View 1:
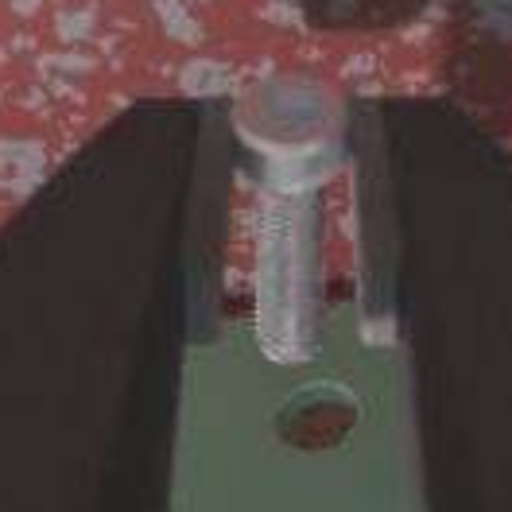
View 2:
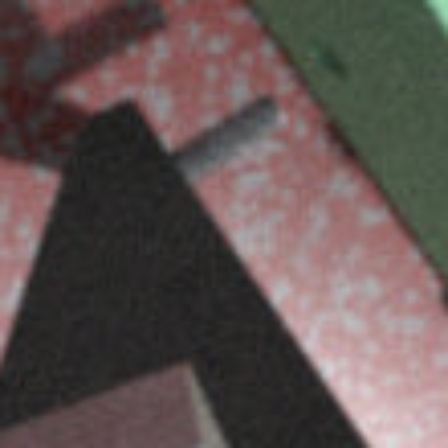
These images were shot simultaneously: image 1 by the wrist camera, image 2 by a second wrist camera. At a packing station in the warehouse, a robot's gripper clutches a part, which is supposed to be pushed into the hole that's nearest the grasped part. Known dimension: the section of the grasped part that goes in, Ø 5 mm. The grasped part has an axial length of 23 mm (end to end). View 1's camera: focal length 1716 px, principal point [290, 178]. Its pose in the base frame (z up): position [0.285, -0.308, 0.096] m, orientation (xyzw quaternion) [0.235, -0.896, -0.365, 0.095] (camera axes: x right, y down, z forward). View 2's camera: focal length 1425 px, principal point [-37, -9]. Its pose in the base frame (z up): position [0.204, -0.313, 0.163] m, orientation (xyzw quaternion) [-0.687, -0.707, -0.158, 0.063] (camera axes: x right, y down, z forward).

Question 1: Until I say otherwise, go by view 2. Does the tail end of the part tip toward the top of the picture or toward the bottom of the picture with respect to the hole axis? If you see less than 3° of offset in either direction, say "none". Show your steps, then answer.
Tip at [273, 110]
10 mm back along its center line: [206, 152]
If it were straight, that would be at [213, 165]
The difference has a component of 14.9 px toward the top of the picture
At about 8.59 px/mm, that's 14.9 / 8.59 = 1.7 mm
Its tail end leans asin(1.7 / 10) = 10° that way, so its tip points toward the bottom of the picture
=> Up
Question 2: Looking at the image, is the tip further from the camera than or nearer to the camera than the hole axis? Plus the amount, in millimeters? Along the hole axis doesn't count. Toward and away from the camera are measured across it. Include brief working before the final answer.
View 2: tip at [273, 110], hole at [328, 59]
View 1: tip at [290, 339], hole at [316, 416]
Let g be the gap along the axis, d the offset away from view 2's camera, and s the offset downward in view 2
s ≈ 0.0 mm
In view 2 it looks 8.9 mm out along the axis: 0.95 g + 0.3 d = 8.9
In view 1 it looks 5.9 mm out along the axis: 0.63 g + 0.75 d - 0.21 s = 5.9
Solving: g = 9.4 mm, d = 0.0 mm
=> 0.0 mm
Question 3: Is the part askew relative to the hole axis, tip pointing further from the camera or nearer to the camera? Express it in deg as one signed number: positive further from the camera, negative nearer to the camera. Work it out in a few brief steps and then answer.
If it were straight, the part would be seen about 75° from end-on
It's seen about 69° from end-on
Its tail end leans 75 - 69 = 6° nearer to the camera, so its tip points further from the camera
=> 6
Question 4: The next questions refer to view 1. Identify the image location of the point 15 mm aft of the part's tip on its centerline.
[290, 195]
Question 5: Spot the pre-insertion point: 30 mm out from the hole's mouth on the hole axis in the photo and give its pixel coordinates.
[224, 135]
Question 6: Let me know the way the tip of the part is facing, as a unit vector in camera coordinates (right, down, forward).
[0.00, 0.71, 0.71]
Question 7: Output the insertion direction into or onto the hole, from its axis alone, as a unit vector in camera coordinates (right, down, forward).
[0.21, 0.70, 0.68]
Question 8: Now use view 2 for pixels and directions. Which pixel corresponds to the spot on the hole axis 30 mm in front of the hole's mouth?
[148, 226]
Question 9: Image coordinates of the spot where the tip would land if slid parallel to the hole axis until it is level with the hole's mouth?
[328, 59]
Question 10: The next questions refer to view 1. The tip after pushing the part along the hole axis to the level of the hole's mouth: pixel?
[315, 416]
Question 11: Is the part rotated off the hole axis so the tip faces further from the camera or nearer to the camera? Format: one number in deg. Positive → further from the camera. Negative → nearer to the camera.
4
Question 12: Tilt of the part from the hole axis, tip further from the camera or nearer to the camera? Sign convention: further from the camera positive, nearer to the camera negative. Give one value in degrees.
4
